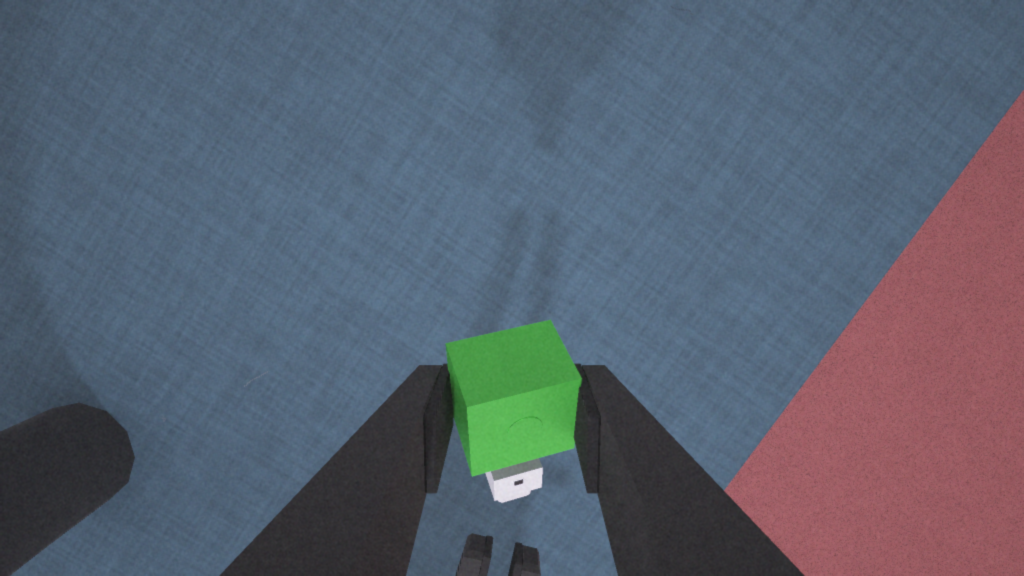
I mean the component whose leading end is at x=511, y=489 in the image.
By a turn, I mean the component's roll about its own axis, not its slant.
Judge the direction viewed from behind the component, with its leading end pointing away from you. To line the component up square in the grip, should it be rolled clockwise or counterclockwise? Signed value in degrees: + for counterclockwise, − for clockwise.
-18
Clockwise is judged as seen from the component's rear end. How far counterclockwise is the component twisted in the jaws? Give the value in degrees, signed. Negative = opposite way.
18
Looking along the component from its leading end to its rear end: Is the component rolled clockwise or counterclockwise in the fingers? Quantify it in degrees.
18° clockwise
